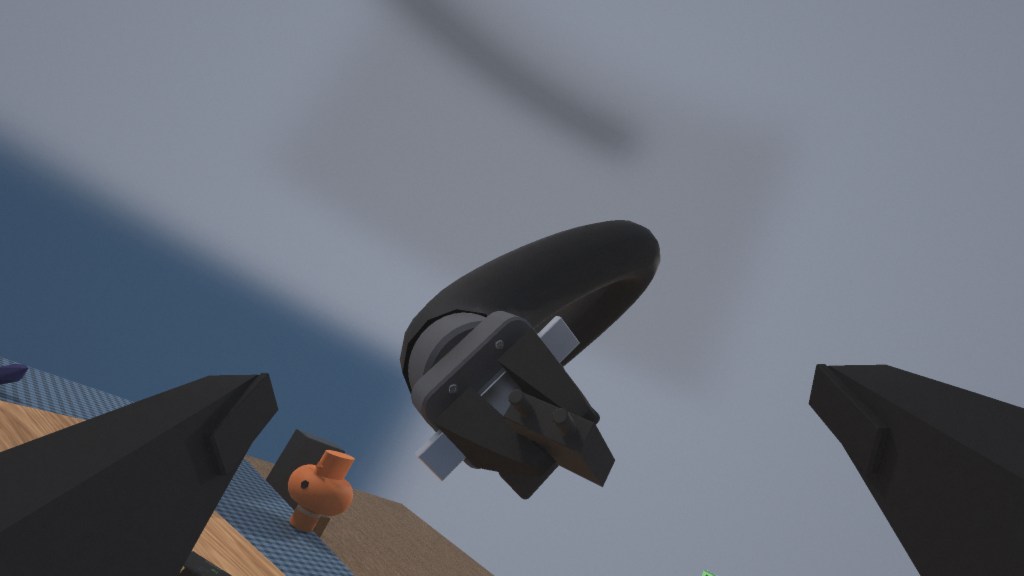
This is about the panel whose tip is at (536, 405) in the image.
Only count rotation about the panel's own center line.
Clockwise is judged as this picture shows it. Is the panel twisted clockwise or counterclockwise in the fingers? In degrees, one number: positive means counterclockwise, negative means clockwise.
16
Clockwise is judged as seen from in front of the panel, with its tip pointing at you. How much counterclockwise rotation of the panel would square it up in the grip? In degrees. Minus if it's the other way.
-16
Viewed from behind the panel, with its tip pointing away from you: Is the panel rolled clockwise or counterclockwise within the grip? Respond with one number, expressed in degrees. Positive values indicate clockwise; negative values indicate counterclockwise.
16
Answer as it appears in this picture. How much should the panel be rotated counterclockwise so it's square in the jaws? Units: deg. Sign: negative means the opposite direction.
-16
